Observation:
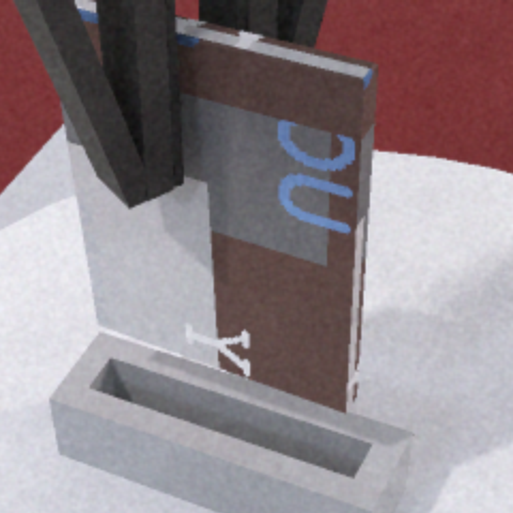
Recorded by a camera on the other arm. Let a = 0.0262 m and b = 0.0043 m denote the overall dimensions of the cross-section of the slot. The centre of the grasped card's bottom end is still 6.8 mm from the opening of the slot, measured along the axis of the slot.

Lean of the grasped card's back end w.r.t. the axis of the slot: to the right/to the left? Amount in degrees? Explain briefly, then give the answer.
Leading end at (222, 361)
30 mm back along its center line: (204, 56)
If it were straight, that would be at (214, 46)
The difference has a component of 10.2 px to the left
At about 14.86 px/mm, that's 10.2 / 14.86 = 0.7 mm
Its back end leans asin(0.7 / 30) = 1° that way, so its leading end points to the right
Answer: Left, 1°
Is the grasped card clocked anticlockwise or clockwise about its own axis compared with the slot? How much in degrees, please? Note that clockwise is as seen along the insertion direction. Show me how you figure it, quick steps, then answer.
Across its leading end, its midline runs from (104, 319) to (351, 406)
Matched to the slot, that would run from (101, 322) to (353, 402)
So it's rolled about 2° clockwise
Answer: Clockwise, 2°
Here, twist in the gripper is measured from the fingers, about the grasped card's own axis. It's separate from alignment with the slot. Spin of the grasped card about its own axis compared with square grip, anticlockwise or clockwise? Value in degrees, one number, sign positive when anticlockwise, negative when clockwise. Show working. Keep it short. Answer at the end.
Across its leading end, its midline runs from (104, 319) to (351, 406)
Square in the fingers, that would run from (149, 283) to (305, 449)
So it's rolled about 28° anticlockwise
Answer: +28
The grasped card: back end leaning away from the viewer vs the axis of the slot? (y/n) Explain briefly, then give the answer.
Leading end at (222, 361)
30 mm back along its center line: (204, 56)
If it were straight, that would be at (214, 46)
The difference has a component of 9.4 px toward the viewer
At about 8.31 px/mm, that's 9.4 / 8.31 = 1.1 mm
Its back end leans asin(1.1 / 30) = 2° that way, so its leading end points away from the viewer
Answer: No
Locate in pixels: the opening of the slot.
(226, 415)
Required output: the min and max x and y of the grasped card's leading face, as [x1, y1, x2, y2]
[98, 311, 356, 415]
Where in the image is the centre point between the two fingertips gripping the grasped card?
(193, 156)
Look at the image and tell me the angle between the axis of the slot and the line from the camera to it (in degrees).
43°
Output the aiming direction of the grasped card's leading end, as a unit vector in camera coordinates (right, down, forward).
[0.12, 0.59, 0.80]
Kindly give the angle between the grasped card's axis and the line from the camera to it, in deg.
43°
